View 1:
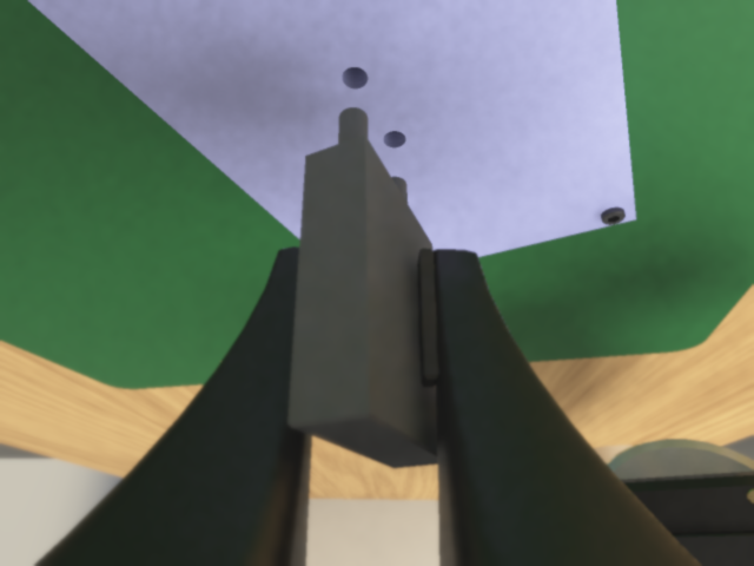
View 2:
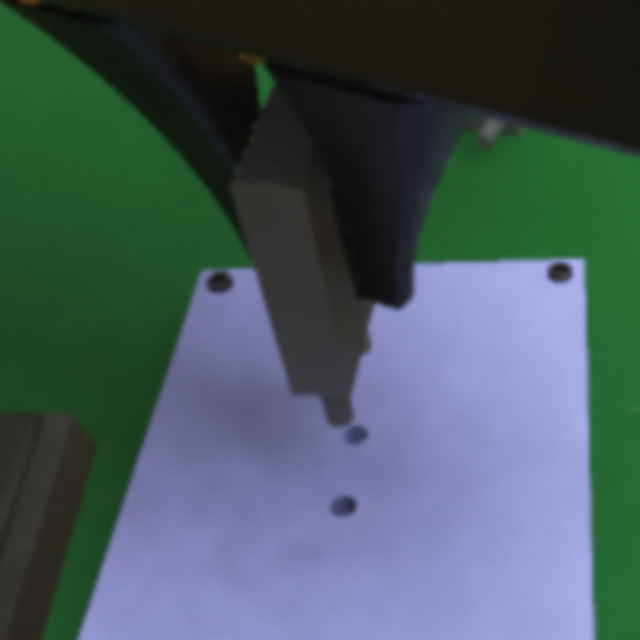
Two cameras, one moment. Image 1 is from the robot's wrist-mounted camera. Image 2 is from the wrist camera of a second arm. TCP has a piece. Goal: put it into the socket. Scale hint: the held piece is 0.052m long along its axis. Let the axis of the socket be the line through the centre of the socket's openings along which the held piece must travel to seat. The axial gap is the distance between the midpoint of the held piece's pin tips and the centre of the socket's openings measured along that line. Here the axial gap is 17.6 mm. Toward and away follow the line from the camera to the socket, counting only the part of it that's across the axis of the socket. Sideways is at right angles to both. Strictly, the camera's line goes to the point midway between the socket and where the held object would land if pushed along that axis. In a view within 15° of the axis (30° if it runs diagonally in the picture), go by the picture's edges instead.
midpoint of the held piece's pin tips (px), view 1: (375, 152)
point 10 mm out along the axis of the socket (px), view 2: (338, 434)
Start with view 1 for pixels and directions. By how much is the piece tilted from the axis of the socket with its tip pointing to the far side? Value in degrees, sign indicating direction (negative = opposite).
1
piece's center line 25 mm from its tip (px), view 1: (378, 269)
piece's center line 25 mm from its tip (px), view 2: (325, 274)
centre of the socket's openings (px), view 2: (349, 469)
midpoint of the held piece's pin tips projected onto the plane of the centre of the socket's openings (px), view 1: (376, 85)
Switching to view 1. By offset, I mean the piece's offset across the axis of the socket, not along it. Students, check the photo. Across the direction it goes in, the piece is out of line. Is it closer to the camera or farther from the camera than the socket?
Closer
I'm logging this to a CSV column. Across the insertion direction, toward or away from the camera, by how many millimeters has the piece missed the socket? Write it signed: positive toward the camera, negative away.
6.4
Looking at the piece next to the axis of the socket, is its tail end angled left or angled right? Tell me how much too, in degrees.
2° right
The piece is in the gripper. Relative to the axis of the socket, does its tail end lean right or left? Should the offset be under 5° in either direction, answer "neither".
neither
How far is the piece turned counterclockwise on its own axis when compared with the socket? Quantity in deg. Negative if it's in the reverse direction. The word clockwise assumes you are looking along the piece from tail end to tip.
-3
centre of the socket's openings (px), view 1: (376, 110)
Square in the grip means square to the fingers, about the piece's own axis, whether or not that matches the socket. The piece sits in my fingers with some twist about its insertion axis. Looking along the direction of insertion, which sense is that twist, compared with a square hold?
Counterclockwise
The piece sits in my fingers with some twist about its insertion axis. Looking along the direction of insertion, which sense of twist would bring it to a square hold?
Clockwise
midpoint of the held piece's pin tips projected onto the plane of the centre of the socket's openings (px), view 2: (368, 447)
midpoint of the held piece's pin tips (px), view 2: (350, 383)
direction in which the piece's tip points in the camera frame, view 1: [-0.02, -0.87, 0.48]
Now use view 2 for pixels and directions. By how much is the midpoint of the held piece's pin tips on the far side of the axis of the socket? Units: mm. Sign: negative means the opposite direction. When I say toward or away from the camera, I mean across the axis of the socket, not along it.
4.3
